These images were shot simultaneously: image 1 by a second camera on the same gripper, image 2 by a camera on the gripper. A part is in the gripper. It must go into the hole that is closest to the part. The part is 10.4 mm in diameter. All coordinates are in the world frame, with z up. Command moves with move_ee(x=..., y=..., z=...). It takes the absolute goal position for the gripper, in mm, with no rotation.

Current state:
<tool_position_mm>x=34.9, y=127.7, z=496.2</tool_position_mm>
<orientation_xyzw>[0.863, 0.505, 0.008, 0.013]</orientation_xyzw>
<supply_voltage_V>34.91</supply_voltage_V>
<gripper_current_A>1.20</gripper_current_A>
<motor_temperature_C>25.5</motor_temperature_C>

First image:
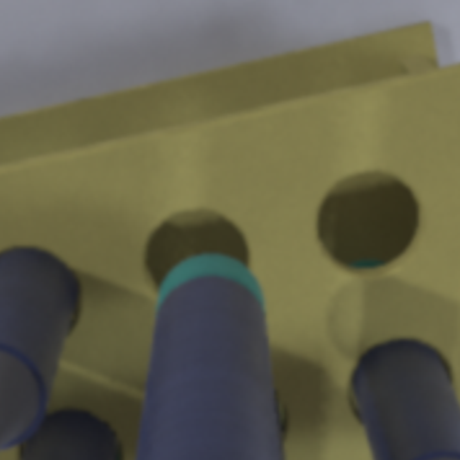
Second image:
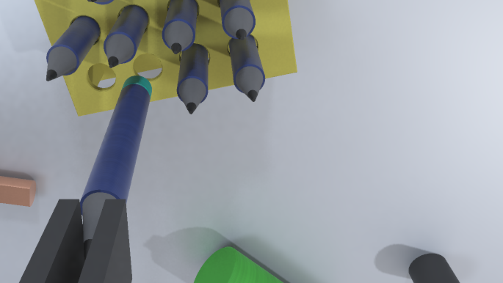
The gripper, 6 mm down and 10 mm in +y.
move_ee(x=34.9, y=137.7, z=490.2)
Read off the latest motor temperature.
25.5 C
